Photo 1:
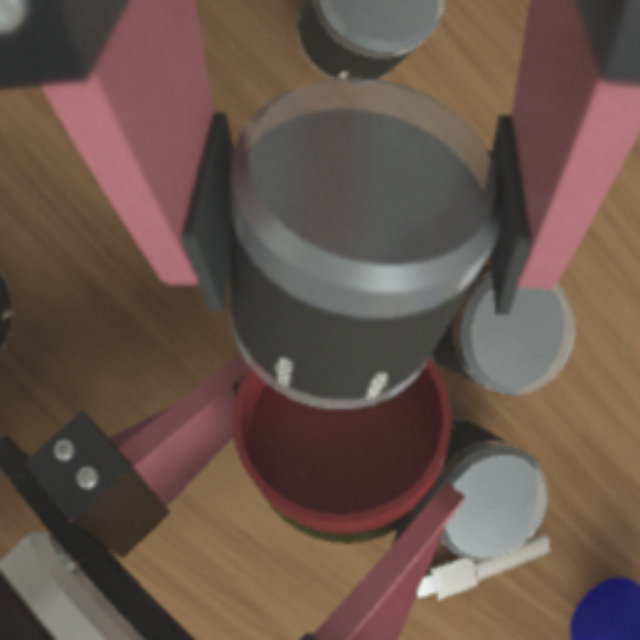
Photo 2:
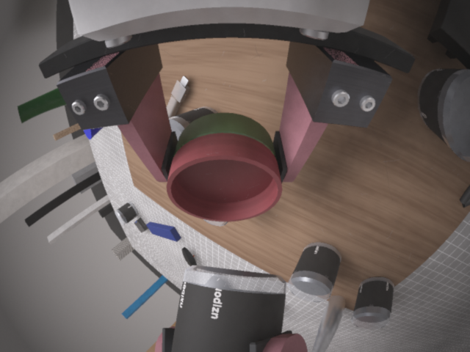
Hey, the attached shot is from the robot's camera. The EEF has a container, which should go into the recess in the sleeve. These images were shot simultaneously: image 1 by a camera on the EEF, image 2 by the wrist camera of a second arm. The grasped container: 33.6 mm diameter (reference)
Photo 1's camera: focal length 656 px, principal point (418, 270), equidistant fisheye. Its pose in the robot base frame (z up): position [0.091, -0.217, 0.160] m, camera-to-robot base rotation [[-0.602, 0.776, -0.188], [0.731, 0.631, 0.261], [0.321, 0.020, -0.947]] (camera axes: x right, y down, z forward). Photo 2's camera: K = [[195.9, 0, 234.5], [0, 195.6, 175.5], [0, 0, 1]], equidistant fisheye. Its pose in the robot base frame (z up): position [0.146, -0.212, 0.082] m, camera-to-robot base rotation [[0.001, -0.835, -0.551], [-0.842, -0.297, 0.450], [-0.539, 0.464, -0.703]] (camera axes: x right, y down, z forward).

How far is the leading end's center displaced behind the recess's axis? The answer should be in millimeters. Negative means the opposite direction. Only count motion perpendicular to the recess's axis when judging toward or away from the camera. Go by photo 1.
+6.3

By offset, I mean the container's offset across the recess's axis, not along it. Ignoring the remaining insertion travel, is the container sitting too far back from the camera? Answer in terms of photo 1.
Yes.

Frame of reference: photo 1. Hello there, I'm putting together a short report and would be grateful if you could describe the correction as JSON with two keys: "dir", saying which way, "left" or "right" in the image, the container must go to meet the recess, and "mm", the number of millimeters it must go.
{"dir": "left", "mm": 1.2}

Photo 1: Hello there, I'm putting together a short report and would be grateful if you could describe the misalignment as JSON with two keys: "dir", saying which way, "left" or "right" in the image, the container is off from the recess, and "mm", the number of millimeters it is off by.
{"dir": "right", "mm": 1.2}
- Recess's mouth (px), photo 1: (340, 414)
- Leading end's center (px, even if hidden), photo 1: (333, 317)
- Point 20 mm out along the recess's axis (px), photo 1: (333, 372)
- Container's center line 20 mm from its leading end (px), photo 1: (351, 247)
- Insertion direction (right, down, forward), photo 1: [-0.05, 0.55, 0.83]
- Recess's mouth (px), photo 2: (224, 196)
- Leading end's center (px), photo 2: (236, 273)
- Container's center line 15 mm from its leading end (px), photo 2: (230, 316)
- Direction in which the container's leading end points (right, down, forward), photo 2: [0.13, -0.84, 0.53]
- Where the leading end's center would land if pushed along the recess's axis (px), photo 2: (234, 203)
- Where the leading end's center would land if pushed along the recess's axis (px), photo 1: (342, 385)

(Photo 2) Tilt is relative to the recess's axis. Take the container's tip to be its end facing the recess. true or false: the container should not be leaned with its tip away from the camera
false

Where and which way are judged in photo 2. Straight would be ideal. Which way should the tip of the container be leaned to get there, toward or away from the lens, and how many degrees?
Away from the lens, 7°

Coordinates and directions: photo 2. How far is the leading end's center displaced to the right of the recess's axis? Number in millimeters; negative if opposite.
+4.0

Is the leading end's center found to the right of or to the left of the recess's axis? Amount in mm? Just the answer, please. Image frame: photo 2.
4.0 mm right
